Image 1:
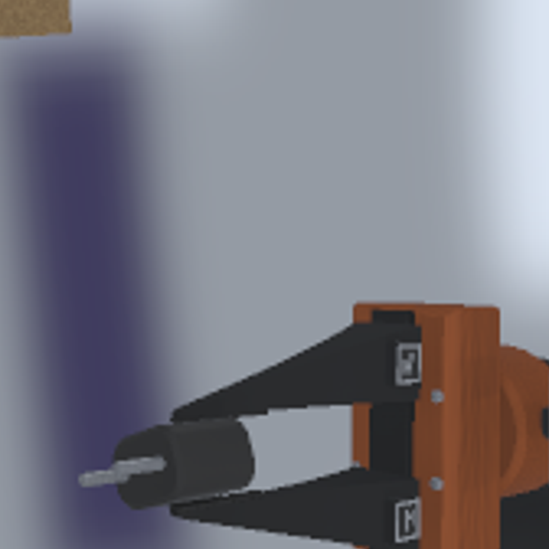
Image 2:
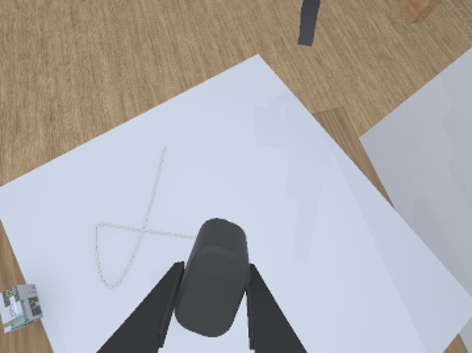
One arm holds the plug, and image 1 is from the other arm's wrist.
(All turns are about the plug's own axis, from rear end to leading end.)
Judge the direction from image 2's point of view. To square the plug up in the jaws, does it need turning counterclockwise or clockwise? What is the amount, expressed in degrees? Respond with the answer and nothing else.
counterclockwise, 20°

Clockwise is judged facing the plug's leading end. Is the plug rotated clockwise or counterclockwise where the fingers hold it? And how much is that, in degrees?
counterclockwise, 20°

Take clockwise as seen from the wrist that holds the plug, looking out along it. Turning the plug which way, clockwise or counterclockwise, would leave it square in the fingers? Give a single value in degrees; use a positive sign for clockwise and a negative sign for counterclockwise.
-20

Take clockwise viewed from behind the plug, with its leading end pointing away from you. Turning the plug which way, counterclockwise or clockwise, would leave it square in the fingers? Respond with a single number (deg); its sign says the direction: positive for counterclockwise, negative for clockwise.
20
